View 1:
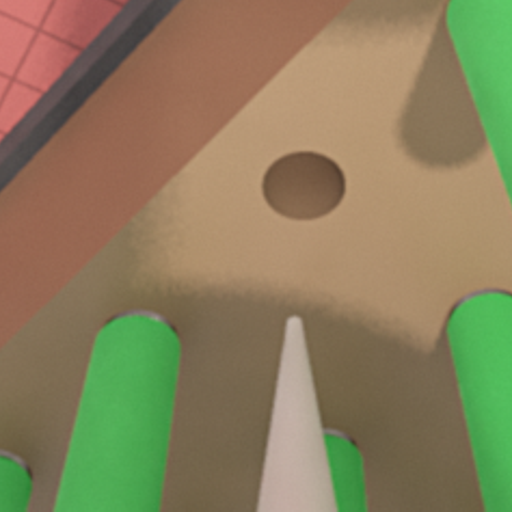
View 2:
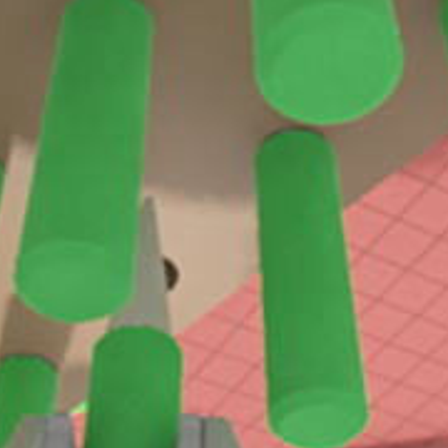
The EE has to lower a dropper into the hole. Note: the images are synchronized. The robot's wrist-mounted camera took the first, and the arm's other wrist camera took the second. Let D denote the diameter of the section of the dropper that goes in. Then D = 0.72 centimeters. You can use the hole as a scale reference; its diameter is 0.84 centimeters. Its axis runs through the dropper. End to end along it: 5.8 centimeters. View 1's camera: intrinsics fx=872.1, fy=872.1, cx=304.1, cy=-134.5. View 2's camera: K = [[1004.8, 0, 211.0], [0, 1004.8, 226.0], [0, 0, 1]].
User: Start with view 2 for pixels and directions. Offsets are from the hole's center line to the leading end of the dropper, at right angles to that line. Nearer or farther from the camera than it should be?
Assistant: nearer

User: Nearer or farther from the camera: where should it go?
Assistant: farther
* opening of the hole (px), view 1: (304, 186)
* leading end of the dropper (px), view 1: (294, 322)
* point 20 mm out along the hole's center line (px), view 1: (309, 358)
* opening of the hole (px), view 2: (146, 275)
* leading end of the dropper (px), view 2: (148, 200)
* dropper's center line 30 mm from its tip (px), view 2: (133, 419)
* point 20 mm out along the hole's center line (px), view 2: (137, 405)
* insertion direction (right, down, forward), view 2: [0.00, -0.70, 0.72]
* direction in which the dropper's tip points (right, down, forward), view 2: [0.00, -0.70, 0.72]
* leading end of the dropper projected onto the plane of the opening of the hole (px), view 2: (149, 186)
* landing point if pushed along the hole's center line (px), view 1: (294, 303)

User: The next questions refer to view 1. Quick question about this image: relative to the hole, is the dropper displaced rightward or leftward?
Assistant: It's displaced leftward.

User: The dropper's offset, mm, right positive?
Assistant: -1 mm
